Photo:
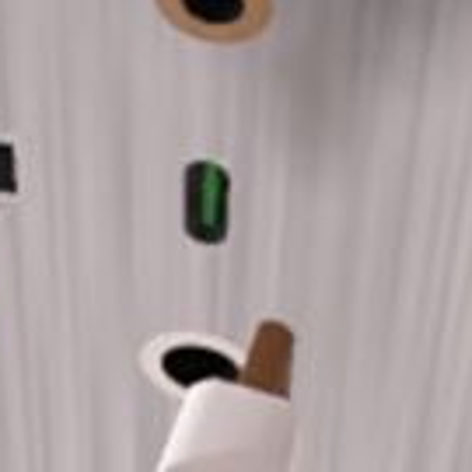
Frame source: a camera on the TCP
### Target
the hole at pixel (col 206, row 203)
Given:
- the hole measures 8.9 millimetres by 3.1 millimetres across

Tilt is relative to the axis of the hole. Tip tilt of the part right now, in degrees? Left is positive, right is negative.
-8°
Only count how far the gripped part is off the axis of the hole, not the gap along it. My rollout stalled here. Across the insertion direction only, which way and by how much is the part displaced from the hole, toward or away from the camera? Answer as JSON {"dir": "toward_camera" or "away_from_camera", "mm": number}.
{"dir": "away_from_camera", "mm": 2.4}
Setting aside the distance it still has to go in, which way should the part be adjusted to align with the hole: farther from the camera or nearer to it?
Nearer
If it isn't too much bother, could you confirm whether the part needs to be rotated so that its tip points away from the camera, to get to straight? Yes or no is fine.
No
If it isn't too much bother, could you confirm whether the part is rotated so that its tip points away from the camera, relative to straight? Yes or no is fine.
Yes
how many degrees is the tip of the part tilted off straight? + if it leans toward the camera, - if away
-11°
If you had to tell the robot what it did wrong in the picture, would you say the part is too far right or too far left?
I'd say it's too far right.
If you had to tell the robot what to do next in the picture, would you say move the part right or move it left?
I'd say move it left.
